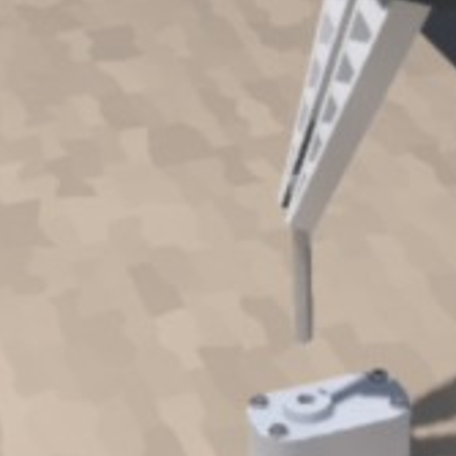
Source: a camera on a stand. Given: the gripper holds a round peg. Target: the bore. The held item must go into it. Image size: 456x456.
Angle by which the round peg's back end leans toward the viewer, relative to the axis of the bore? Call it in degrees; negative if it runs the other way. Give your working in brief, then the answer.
If it were straight, the round peg would be seen about 57° from end-on
It's seen about 64° from end-on
Its back end leans 64 - 57 = 7° away from the viewer, so its tip points toward the viewer
Answer: -7

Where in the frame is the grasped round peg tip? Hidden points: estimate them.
[304, 342]

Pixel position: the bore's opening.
[306, 398]

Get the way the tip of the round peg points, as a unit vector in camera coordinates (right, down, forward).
[0.07, 0.86, 0.50]

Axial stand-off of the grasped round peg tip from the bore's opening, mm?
21.5 mm

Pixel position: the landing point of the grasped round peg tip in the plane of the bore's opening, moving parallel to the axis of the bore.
[305, 398]

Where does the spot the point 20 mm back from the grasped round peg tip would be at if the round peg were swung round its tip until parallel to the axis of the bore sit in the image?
[303, 288]
